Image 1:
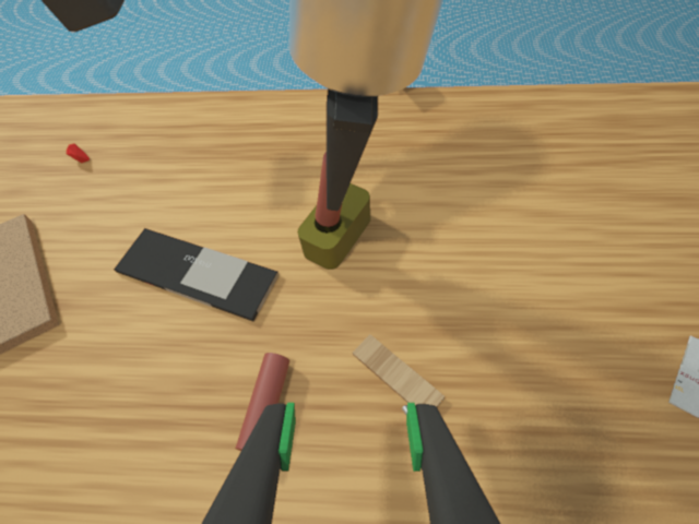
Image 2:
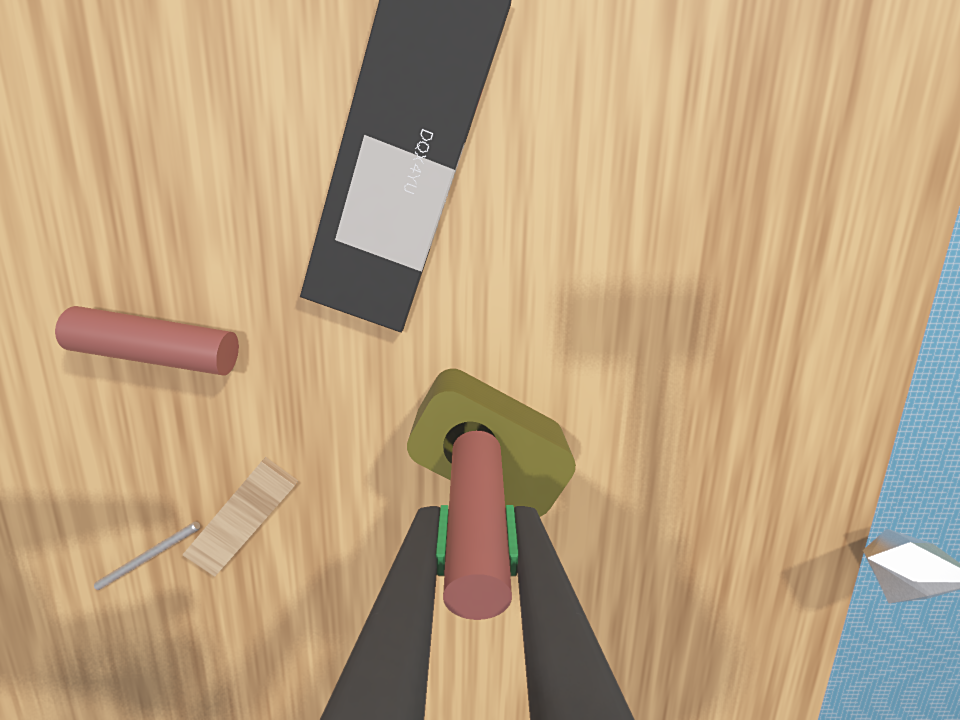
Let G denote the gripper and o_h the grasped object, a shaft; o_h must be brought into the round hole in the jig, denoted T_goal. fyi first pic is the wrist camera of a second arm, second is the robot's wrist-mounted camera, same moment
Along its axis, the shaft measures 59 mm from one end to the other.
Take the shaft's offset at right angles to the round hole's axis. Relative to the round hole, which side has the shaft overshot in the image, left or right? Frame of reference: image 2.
Right
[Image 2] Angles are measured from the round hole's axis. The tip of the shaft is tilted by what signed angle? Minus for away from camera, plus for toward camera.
+12°
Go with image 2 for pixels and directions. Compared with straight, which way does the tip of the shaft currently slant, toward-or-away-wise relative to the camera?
Toward the camera
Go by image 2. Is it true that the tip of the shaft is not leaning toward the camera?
No
